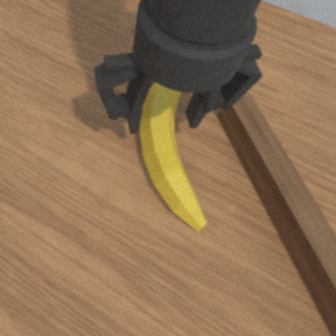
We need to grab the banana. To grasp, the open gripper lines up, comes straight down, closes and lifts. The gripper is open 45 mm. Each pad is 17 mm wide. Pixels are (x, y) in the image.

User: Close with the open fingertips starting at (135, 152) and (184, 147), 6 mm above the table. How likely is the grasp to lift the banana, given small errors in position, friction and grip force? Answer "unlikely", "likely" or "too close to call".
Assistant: likely
